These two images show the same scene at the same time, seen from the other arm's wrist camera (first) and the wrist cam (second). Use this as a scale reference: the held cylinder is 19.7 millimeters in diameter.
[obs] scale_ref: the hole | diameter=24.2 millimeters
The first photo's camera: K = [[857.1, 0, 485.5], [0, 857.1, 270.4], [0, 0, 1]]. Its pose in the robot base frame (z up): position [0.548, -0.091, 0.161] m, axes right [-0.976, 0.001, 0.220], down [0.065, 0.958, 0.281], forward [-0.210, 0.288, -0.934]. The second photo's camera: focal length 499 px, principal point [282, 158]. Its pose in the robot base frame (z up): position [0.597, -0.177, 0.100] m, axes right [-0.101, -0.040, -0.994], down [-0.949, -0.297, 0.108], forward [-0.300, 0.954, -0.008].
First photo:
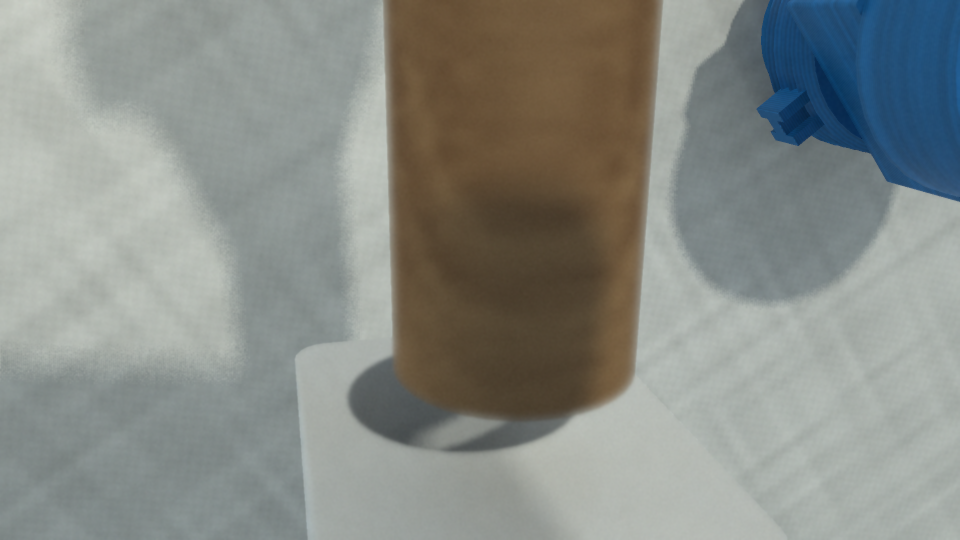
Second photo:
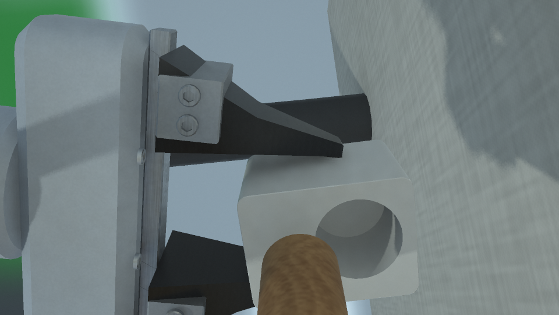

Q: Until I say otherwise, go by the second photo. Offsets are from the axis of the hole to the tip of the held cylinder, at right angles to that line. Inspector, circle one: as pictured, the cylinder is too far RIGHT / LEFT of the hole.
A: Left
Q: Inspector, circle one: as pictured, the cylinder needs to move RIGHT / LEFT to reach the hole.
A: Right
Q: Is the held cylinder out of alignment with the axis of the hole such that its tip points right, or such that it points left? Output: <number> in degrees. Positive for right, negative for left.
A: 0.2
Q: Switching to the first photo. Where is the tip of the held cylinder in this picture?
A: [513, 361]
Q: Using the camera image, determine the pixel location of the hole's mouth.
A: [464, 391]
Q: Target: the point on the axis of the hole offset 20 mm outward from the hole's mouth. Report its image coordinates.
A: [464, 206]
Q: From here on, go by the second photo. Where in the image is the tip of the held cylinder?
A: [300, 268]
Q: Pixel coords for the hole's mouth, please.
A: [358, 240]
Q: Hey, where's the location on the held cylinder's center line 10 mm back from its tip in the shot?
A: [301, 290]
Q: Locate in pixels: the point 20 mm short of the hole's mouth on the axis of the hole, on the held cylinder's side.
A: [370, 278]
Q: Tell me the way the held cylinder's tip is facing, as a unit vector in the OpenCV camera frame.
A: [0.01, -0.30, 0.95]
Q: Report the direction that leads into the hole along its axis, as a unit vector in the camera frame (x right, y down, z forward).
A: [0.00, -0.30, 0.95]
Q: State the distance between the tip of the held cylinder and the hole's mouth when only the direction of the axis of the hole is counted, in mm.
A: 11.1
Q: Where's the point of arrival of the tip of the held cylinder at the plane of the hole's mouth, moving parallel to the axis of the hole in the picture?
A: [298, 248]
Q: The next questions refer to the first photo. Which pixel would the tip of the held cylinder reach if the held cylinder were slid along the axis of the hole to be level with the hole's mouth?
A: [511, 477]
